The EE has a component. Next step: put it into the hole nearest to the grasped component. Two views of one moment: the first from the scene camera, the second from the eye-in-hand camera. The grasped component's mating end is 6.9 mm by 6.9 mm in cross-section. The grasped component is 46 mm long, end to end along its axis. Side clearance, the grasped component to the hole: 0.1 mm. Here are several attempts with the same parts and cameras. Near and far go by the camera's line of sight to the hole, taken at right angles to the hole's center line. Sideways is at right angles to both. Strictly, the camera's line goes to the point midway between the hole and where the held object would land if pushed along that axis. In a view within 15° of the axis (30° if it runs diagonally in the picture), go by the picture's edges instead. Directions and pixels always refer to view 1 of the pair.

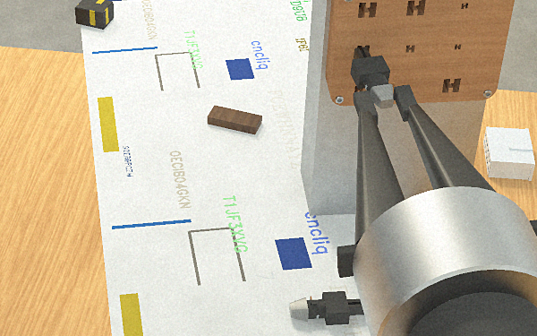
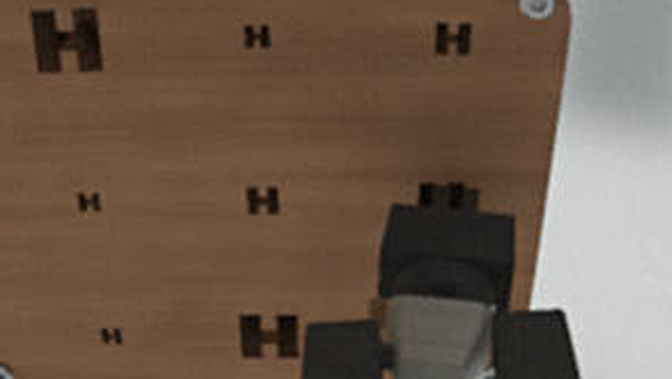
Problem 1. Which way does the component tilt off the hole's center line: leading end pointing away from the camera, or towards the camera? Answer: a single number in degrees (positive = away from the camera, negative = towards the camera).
-8.9
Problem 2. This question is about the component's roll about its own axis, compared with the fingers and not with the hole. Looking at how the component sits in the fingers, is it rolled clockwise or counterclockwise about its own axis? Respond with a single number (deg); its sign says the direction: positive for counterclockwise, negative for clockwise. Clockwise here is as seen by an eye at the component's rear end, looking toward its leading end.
-6.5
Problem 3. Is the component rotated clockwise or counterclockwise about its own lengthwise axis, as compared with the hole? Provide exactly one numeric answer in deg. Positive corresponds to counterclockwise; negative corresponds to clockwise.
-0.3
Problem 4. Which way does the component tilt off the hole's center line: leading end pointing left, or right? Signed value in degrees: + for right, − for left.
-7.0

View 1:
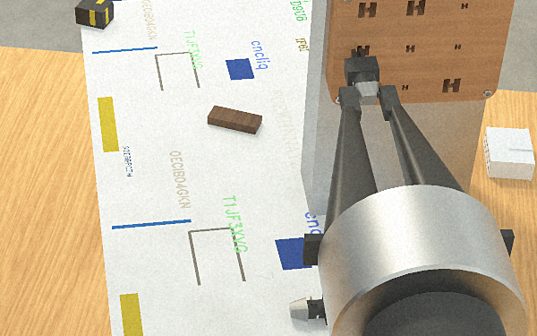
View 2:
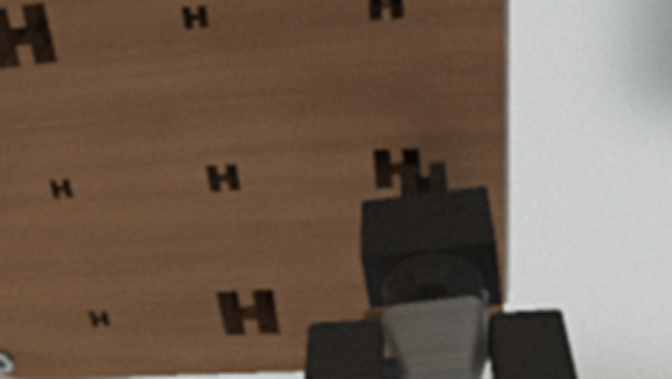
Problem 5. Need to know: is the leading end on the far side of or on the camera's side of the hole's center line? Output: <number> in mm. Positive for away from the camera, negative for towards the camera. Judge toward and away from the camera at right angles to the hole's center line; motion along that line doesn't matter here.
-1.9
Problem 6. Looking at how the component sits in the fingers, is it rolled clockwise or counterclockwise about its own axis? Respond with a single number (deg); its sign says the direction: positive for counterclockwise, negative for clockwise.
4.2
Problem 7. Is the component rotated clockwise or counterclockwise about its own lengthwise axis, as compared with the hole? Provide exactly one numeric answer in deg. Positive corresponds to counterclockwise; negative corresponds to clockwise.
4.2
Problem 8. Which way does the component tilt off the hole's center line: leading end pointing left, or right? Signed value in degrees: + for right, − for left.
1.5

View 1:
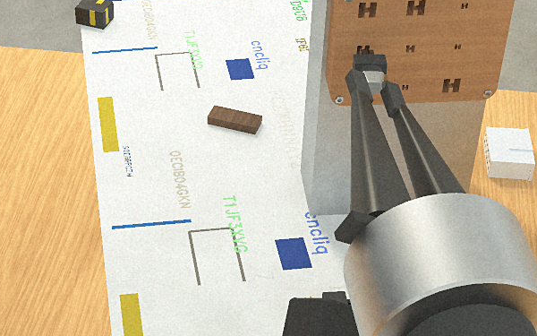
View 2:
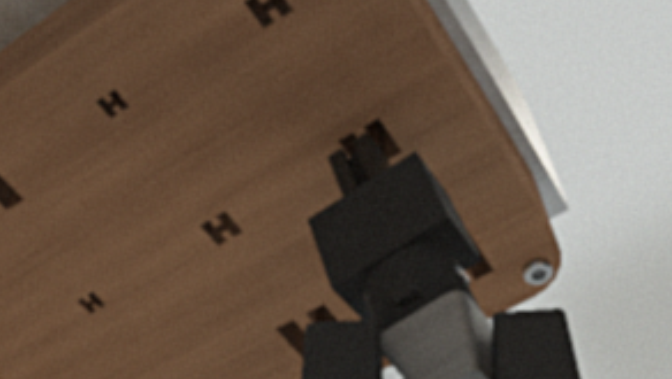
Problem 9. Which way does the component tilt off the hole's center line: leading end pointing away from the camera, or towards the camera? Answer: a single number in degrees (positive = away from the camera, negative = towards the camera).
12.5
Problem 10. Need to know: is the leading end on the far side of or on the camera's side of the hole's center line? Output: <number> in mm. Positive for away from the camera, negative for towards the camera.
1.6
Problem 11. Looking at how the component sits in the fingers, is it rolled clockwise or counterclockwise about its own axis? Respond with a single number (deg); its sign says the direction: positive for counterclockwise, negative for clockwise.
25.3
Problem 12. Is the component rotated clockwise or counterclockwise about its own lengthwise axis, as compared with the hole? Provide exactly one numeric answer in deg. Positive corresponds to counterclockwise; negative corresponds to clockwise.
0.1
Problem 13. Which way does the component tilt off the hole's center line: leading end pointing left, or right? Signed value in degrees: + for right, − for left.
2.6
